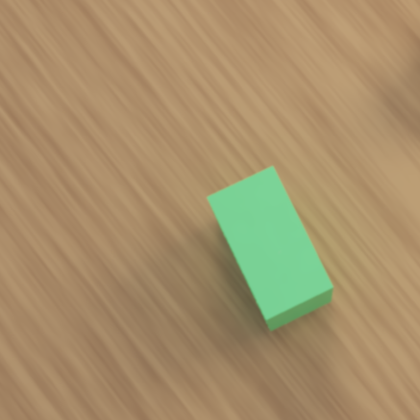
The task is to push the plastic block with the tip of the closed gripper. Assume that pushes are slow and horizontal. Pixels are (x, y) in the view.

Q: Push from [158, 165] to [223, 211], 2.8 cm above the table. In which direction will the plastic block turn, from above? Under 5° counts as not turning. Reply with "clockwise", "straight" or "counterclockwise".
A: straight
